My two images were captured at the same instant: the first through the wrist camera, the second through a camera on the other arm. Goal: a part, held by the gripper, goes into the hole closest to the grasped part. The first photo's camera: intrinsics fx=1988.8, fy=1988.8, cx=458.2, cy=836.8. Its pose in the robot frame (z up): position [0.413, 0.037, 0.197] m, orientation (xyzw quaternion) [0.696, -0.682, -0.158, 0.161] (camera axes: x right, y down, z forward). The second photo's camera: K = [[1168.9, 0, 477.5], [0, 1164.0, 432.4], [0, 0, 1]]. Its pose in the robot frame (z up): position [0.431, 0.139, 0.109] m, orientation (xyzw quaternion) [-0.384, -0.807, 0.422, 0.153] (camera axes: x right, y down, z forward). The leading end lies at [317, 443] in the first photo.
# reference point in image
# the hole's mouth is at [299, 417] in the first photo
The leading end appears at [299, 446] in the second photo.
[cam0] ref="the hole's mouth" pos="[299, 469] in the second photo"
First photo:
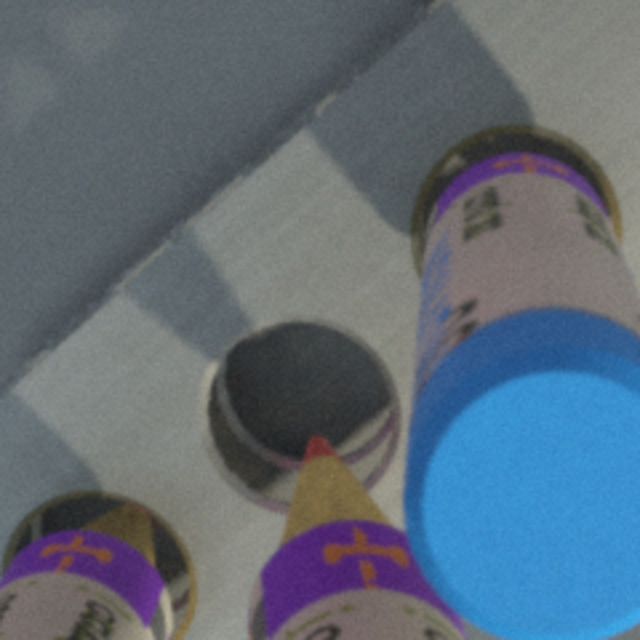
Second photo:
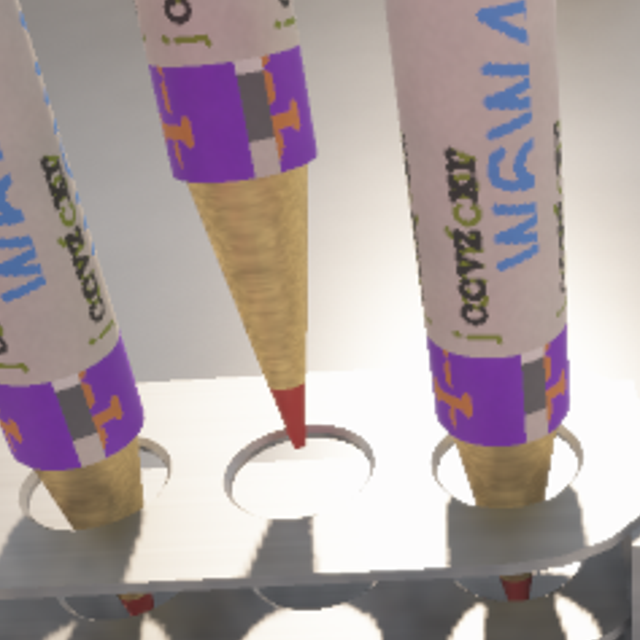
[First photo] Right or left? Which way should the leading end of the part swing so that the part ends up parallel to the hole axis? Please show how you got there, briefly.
Leading end at [317, 443]
30 mm back along its center line: [348, 597]
If it were straight, that would be at [291, 552]
The difference has a component of 66.8 px right
At about 13.83 px/mm, that's 66.8 / 13.83 = 4.8 mm
Its back end leans asin(4.8 / 30) = 9° that way, so its leading end points left
Answer: right
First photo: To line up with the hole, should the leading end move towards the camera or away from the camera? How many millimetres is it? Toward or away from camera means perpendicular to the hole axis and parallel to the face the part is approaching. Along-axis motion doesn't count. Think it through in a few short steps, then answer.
The first photo: leading end at [317, 443], hole at [299, 417]
The second photo: leading end at [299, 446], hole at [299, 469]
Let g be the gap along the axis, d the offset away from the first photo's camera, and s the offset to the right in the first photo
s ≈ 2.1 mm
In the first photo it looks 1.6 mm out along the axis: 0.26 g + 0.97 d - 0.02 s = 1.6
In the second photo it looks 2.6 mm out along the axis: 0.8 g + 0.2 d + 0.57 s = 2.6
Solving: g = 1.4 mm, d = 1.3 mm
Answer: towards, 1.3 mm
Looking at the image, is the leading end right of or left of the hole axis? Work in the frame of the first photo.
right
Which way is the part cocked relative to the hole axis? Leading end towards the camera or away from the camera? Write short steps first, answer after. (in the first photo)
Leading end at [317, 443]
30 mm back along its center line: [348, 597]
If it were straight, that would be at [291, 552]
The difference has a component of 30.2 px away from the camera
At about 13.1 px/mm, that's 30.2 / 13.1 = 2.3 mm
Its back end leans asin(2.3 / 30) = 4° that way, so its leading end points towards the camera
Answer: towards
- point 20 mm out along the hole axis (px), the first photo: [280, 482]
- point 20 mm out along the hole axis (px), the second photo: [267, 320]
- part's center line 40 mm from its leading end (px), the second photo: [232, 95]
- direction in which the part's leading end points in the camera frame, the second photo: [0.10, 0.89, 0.44]
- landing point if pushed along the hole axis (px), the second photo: [301, 456]
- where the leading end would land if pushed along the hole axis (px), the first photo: [318, 439]
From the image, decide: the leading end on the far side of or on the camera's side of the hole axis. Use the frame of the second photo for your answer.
far side
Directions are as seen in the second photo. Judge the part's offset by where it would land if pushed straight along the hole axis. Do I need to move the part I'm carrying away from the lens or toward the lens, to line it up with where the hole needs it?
I need to move it toward the lens.
